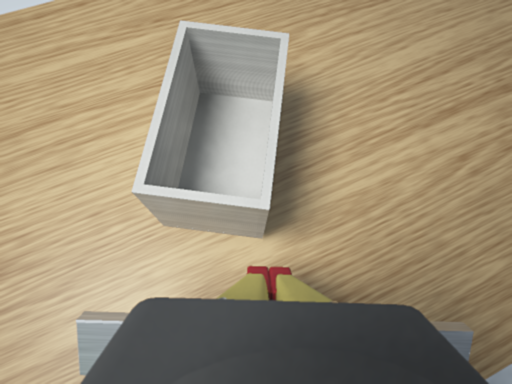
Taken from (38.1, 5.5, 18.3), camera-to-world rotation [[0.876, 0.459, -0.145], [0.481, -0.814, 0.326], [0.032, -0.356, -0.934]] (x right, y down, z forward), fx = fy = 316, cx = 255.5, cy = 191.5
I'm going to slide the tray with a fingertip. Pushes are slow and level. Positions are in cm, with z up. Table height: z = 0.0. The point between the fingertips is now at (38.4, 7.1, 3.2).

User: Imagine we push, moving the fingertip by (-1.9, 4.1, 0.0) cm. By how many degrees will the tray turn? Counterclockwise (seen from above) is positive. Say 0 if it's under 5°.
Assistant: 10
